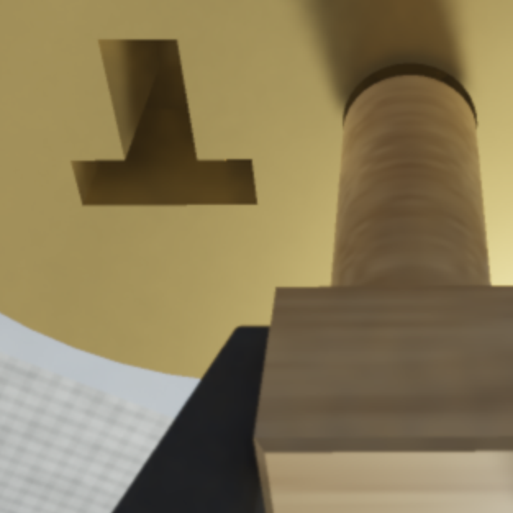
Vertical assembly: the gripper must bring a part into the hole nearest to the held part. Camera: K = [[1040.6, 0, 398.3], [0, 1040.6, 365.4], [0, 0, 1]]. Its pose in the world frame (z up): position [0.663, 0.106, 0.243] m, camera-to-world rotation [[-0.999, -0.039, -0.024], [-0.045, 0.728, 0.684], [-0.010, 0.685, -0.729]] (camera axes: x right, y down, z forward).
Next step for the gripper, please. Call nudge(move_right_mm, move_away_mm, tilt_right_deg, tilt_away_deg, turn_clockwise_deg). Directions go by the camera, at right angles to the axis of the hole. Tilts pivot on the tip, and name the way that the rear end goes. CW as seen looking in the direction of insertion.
nudge(0.0, 0.2, 0, 0, 0)
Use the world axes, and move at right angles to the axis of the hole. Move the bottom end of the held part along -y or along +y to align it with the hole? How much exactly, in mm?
+y, 0.2 mm
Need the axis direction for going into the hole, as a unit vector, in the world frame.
[0.00, 0.00, -1.00]
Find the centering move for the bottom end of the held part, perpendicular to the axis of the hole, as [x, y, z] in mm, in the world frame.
[0.0, 0.2, 0.0]
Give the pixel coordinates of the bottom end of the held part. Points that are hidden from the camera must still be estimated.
(409, 136)
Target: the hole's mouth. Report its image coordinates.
(409, 125)
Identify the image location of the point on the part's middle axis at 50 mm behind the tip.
(411, 354)
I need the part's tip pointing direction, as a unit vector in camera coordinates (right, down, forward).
[0.00, -0.69, 0.73]
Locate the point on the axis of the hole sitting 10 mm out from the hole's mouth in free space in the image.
(409, 159)
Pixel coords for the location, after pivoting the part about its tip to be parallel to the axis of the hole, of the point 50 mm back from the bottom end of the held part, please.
(409, 354)
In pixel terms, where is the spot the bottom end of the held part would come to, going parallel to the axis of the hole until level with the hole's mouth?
(409, 124)
